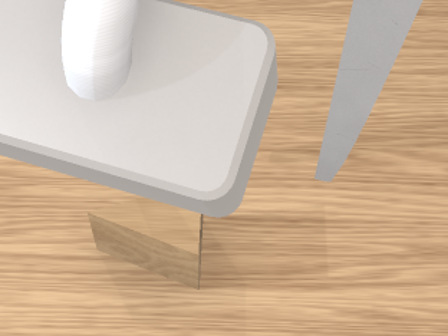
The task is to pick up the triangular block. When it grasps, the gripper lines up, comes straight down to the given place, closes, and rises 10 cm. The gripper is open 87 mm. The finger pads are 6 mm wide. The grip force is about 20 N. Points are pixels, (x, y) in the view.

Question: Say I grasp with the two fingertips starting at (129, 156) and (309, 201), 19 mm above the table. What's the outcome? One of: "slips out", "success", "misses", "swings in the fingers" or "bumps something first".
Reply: misses
